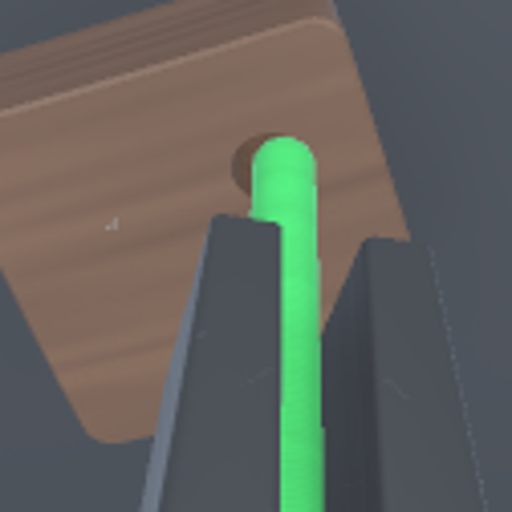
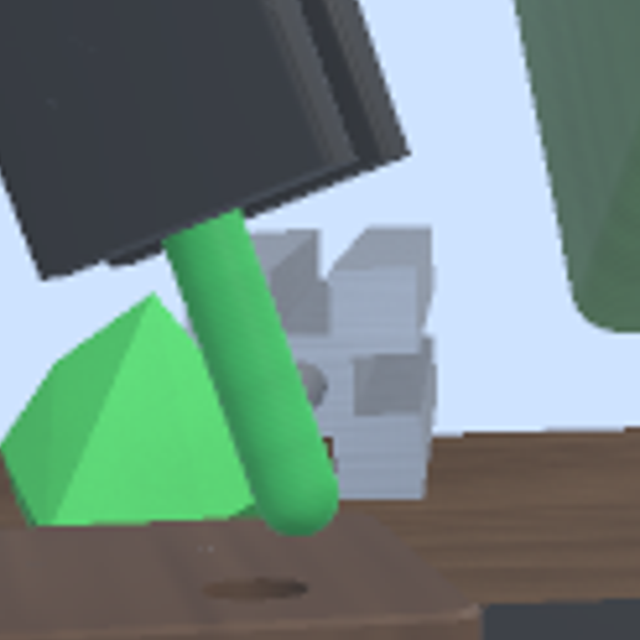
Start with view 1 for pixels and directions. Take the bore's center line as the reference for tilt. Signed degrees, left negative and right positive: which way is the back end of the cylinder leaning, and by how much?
-6°
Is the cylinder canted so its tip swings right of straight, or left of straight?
Right
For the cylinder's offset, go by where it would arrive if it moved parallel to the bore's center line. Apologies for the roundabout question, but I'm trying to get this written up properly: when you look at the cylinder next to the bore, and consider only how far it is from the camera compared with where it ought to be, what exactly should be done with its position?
Move it farther from the camera
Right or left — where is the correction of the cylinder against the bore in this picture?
Left
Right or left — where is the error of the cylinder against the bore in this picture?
Right
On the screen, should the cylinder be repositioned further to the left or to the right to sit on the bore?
It should be repositioned further to the left.
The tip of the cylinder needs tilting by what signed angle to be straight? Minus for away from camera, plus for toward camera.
-18°
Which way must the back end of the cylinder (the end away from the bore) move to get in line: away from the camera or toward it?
Toward it
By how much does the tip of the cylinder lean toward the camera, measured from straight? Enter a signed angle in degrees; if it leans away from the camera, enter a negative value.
18°
